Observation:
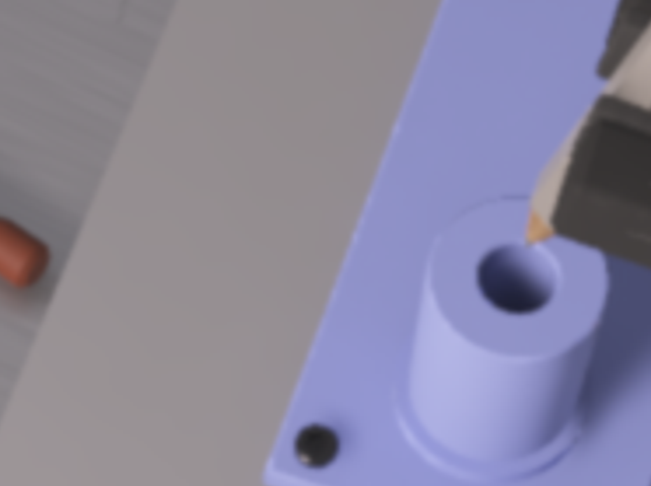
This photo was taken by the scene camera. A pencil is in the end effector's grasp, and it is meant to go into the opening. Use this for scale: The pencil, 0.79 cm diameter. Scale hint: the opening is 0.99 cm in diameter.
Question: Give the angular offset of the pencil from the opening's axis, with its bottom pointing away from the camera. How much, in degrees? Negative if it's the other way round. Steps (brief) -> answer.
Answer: Bottom at (527, 244)
30 mm back along its center line: (600, 152)
If it were straight, that would be at (558, 115)
The difference has a component of 23.8 px closer to the camera
At about 8.02 px/mm, that's 23.8 / 8.02 = 3.0 mm
Its tail end leans asin(3.0 / 30) = 6° that way, so its bottom points farther from the camera
So: 6
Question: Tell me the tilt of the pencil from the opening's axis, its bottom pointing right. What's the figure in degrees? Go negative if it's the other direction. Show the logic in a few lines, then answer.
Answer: Bottom at (527, 244)
30 mm back along its center line: (600, 152)
If it were straight, that would be at (558, 115)
The difference has a component of 49.1 px right
At about 9.25 px/mm, that's 49.1 / 9.25 = 5.3 mm
Its tail end leans asin(5.3 / 30) = 10° that way, so its bottom points left
So: -10
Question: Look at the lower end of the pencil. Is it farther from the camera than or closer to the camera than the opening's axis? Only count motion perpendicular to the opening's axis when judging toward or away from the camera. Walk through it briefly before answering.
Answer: Bottom at (527, 244), opening at (518, 277)
Gap along the axis ≈ 13.9 mm
Pushed straight in, it lands at (515, 296)
Its miss has a component of 20.1 px closer to the camera
Scale that way ≈ 7.19 px/mm
Offset = 20.1 / 7.19 = 2.8 mm
So: closer
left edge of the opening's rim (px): (479, 268)
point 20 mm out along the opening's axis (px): (536, 199)
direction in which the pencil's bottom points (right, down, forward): [-0.15, 0.22, 0.96]
